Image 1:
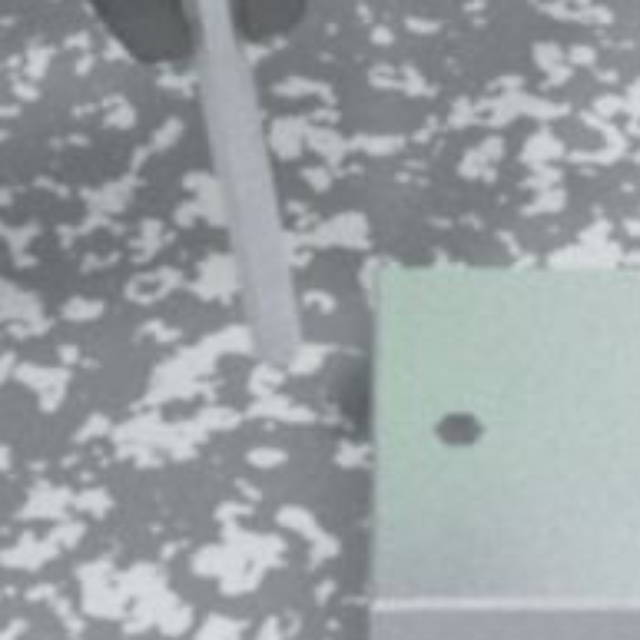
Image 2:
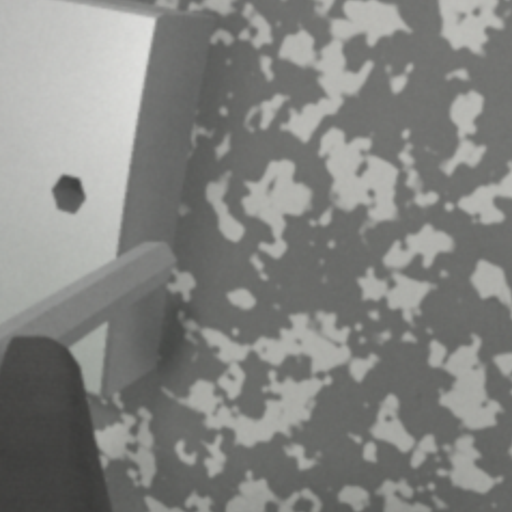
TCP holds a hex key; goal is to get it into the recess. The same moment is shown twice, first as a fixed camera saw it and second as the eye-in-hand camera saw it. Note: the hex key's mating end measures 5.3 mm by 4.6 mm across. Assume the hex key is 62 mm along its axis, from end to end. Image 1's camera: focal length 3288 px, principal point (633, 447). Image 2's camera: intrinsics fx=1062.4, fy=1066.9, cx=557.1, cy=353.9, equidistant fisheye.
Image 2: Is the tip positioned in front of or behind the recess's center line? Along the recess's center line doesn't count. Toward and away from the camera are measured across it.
In front

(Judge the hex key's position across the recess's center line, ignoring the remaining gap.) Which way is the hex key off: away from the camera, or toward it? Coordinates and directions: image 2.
toward

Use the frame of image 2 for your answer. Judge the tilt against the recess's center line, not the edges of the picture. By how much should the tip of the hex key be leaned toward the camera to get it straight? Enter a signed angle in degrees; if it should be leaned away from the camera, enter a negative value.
6°

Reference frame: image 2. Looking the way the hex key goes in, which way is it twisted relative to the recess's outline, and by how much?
Counterclockwise, 14°

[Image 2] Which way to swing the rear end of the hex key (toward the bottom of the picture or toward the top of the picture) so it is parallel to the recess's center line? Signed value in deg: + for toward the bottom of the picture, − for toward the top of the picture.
-3

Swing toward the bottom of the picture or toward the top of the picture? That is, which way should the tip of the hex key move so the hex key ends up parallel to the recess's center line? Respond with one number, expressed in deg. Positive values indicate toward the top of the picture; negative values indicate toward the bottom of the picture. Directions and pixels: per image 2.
-3
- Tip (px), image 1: (278, 352)
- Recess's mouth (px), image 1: (459, 429)
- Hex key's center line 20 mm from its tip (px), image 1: (250, 206)
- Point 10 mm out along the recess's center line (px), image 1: (459, 359)
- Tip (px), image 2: (157, 260)
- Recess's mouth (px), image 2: (68, 194)
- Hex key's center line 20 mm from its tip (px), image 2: (90, 301)
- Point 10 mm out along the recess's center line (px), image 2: (27, 205)
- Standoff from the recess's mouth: 8.7 mm
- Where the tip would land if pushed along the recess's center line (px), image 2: (188, 247)
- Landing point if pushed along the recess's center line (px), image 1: (281, 412)
